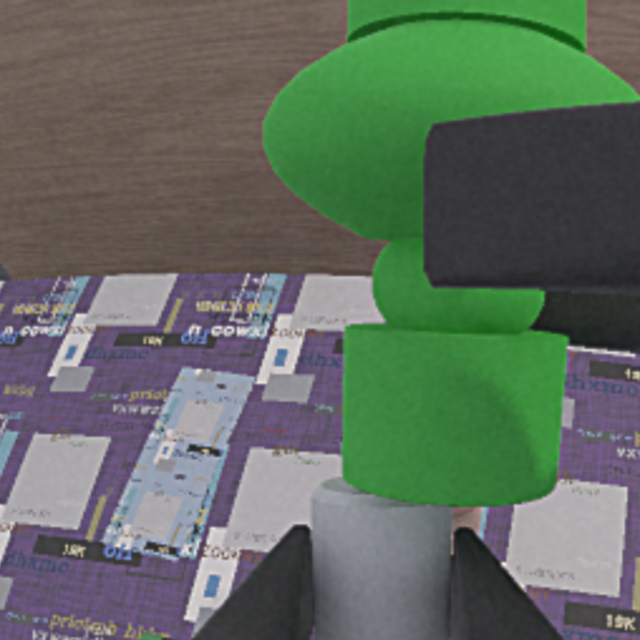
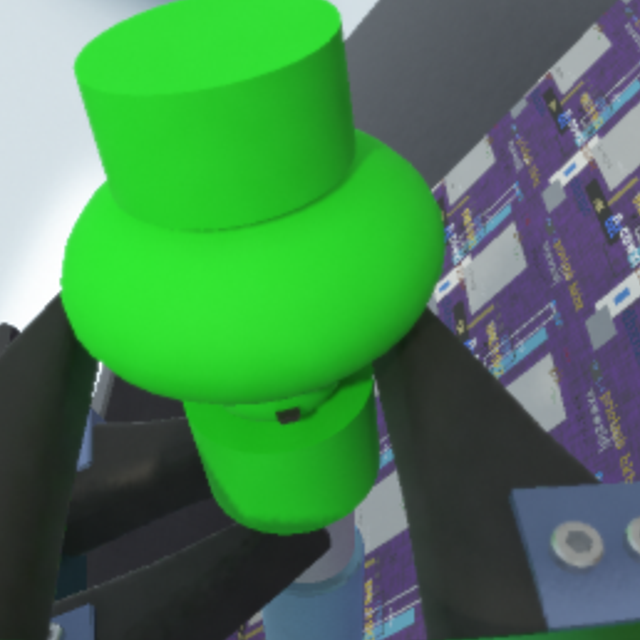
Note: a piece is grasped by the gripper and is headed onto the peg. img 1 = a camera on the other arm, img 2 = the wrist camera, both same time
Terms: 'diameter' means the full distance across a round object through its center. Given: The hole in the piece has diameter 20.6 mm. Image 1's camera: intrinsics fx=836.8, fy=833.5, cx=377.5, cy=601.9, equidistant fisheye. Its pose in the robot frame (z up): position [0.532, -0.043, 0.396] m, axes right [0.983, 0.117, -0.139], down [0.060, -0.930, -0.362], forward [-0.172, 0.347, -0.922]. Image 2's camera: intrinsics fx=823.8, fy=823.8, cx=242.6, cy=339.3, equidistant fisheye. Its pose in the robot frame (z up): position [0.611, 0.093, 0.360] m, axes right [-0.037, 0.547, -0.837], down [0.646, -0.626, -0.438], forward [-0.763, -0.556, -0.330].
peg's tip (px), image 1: (381, 483)
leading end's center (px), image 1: (449, 478)
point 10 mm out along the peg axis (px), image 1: (382, 409)
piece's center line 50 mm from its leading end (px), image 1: (465, 96)
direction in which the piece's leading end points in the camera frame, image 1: [-0.03, 0.93, 0.38]
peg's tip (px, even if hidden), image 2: (298, 428)
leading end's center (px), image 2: (293, 463)
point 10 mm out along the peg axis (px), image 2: (294, 385)
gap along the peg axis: 1.2 mm
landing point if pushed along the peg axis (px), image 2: (294, 468)
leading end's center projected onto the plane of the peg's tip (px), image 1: (448, 487)
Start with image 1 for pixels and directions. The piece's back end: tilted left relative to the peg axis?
no
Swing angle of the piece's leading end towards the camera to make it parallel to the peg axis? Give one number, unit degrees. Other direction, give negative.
4
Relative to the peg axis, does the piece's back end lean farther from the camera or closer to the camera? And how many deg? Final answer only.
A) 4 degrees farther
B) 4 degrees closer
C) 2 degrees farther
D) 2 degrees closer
B
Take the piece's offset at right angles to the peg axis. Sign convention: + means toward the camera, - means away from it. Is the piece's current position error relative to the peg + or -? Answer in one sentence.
The error is +.
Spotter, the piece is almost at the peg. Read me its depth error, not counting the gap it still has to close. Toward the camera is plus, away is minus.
+2.0 mm
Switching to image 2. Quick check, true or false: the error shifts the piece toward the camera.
True
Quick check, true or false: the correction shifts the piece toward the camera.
False
